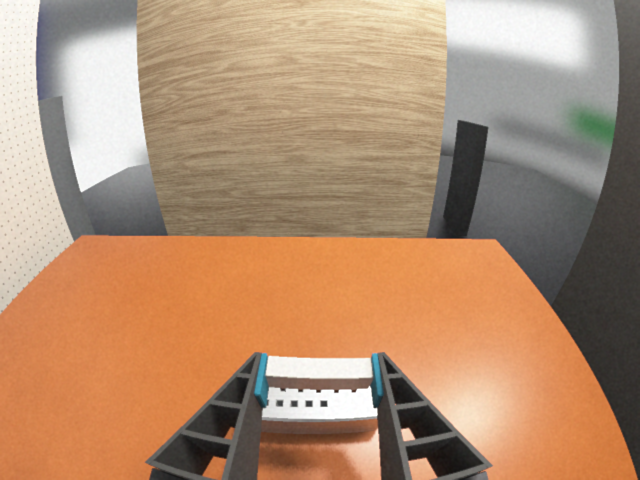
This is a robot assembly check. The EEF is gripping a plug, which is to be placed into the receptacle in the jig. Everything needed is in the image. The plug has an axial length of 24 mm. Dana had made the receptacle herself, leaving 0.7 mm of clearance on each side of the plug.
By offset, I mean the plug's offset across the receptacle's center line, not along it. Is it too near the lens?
Yes
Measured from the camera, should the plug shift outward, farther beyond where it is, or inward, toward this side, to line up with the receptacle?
Outward
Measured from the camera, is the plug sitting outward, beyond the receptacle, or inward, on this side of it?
Inward
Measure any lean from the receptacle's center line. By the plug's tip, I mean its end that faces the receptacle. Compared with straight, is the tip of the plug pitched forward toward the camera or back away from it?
The tip is pitched back away from the camera.
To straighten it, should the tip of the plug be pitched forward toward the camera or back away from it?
The tip should be pitched forward toward the camera.
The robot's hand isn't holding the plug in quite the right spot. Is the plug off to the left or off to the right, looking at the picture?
It's off to the right.
